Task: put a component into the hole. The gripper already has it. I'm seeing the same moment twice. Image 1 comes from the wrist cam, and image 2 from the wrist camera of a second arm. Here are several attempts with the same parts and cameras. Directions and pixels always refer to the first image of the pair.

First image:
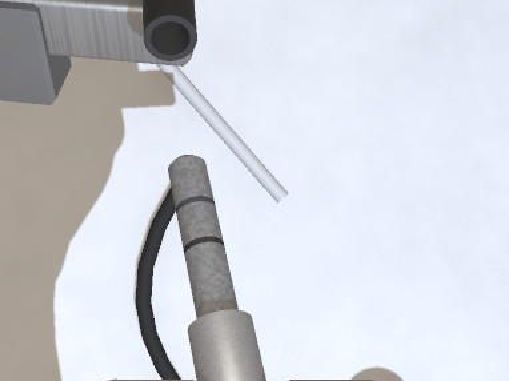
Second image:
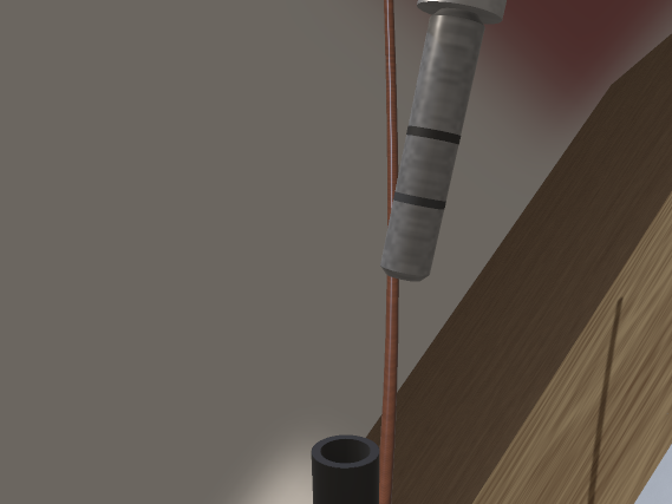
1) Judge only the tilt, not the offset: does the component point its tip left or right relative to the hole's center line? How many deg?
6.8° left

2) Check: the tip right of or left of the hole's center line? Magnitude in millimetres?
1.4 mm right

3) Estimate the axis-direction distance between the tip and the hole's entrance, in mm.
24.3

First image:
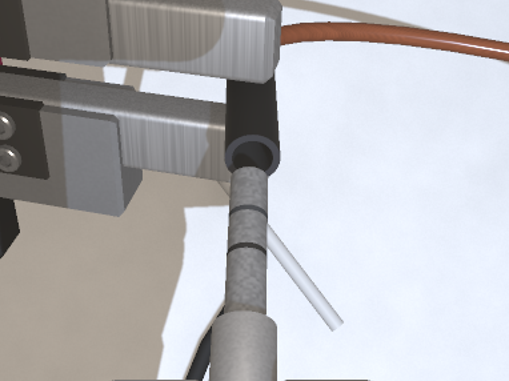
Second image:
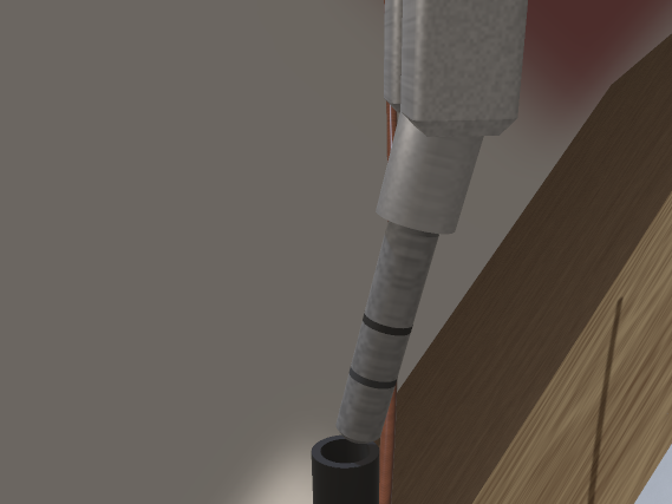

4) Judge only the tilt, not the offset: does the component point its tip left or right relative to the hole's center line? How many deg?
2.1° right

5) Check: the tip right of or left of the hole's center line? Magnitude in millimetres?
0.6 mm left

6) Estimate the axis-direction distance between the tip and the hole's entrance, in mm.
2.7

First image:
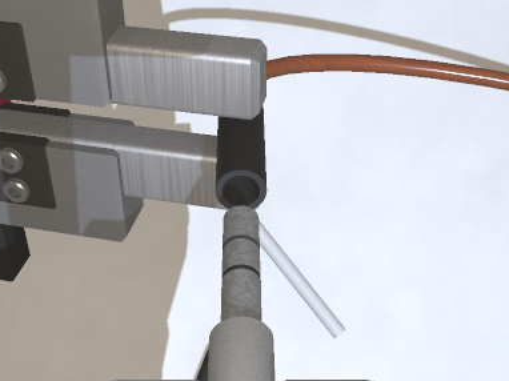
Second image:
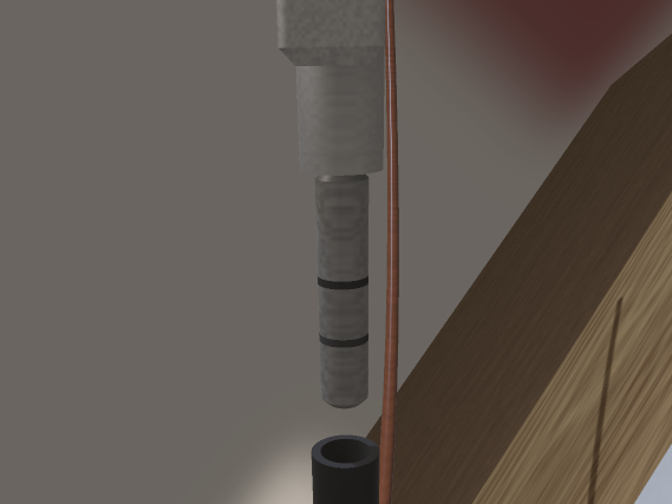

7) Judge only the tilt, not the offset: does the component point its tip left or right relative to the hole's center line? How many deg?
0.0°

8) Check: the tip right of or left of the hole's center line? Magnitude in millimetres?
0.0 mm

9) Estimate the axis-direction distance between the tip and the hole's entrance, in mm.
7.6
